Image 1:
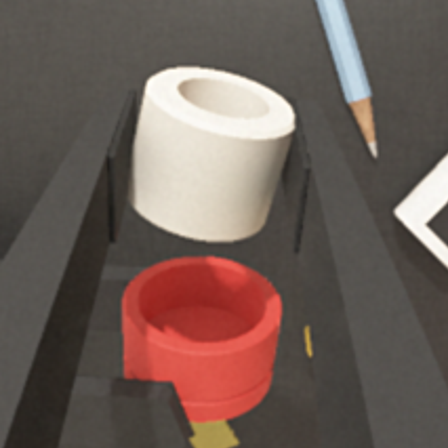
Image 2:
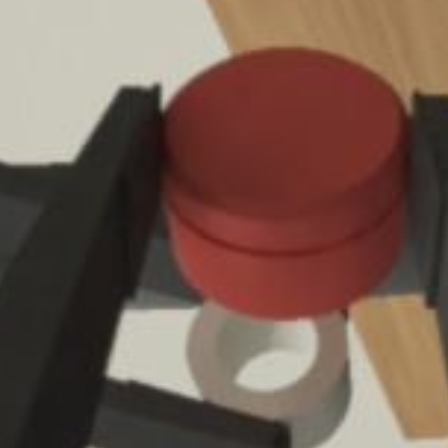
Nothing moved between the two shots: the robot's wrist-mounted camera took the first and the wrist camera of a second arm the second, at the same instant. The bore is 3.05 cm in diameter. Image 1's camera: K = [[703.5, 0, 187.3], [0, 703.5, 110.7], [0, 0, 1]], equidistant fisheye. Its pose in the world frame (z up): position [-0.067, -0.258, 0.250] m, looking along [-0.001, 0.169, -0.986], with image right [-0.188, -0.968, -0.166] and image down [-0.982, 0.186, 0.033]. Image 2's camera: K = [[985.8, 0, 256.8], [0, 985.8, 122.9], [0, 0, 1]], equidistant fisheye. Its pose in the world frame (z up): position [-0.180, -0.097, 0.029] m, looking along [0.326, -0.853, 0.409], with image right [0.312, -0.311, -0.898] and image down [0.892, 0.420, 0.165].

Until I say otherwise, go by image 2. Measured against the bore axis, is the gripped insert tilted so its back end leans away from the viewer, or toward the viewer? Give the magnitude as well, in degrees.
away, 10.0°
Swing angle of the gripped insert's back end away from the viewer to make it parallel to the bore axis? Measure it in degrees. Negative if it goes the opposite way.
-10.0
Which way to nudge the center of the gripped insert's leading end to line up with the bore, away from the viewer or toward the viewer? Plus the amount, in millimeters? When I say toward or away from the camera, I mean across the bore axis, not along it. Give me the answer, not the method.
away, 1 mm
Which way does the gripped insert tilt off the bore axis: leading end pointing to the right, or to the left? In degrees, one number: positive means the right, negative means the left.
-3.7
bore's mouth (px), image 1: (202, 300)
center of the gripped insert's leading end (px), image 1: (196, 198)
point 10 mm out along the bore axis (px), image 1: (204, 266)
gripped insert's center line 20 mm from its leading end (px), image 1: (219, 112)
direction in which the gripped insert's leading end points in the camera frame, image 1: [-0.22, 0.89, 0.39]
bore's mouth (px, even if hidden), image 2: (288, 229)
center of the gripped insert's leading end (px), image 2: (266, 343)
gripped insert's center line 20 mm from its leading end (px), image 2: (276, 385)
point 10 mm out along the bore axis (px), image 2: (290, 269)
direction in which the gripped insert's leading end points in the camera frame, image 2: [-0.11, -0.61, -0.78]
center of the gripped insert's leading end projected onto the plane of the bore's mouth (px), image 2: (257, 235)
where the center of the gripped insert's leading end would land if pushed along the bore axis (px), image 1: (190, 311)
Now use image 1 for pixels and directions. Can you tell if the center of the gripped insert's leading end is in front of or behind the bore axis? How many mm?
in front, 4 mm
